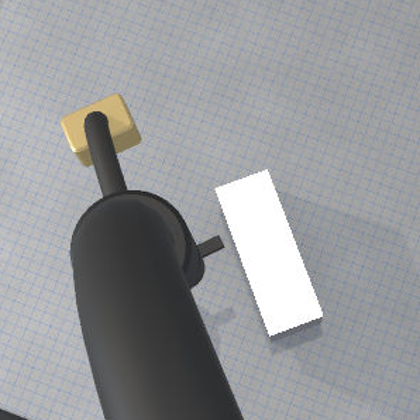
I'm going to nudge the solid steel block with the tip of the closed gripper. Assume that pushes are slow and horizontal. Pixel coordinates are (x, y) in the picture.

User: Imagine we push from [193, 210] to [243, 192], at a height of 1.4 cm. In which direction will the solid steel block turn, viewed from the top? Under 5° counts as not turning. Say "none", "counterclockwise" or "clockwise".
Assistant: clockwise
